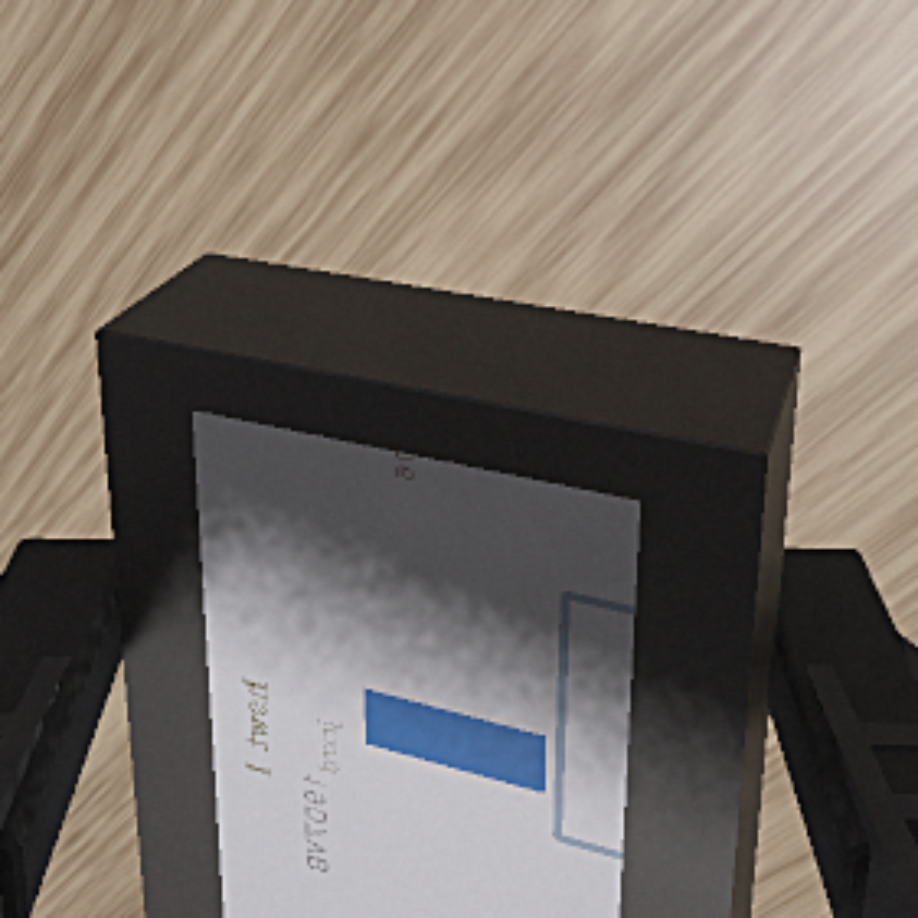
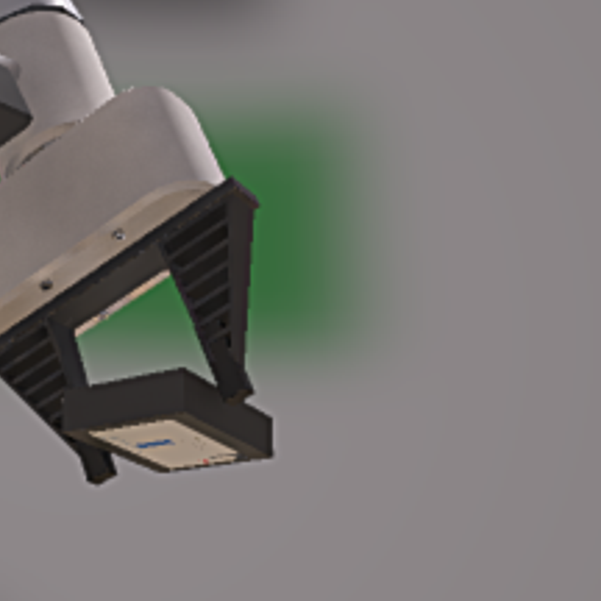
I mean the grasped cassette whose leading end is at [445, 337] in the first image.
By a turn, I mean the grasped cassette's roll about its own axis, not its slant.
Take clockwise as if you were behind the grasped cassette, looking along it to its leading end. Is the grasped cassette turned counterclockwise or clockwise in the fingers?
counterclockwise
